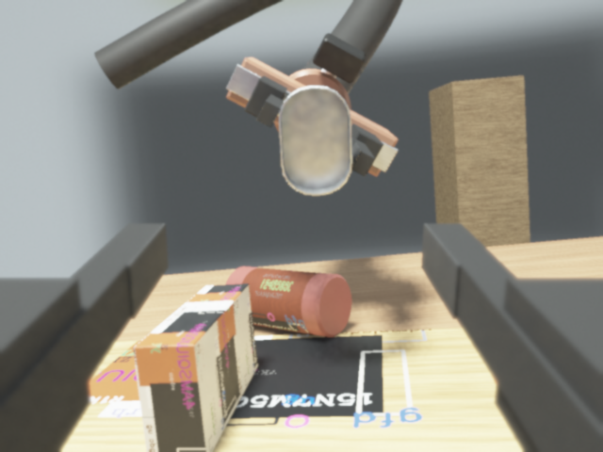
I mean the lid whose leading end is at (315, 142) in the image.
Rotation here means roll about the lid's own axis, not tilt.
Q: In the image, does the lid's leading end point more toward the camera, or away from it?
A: Toward
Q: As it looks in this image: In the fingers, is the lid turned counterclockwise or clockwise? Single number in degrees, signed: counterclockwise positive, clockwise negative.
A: 31
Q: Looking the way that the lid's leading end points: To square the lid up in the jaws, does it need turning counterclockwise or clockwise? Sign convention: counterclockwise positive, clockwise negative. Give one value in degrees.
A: 31
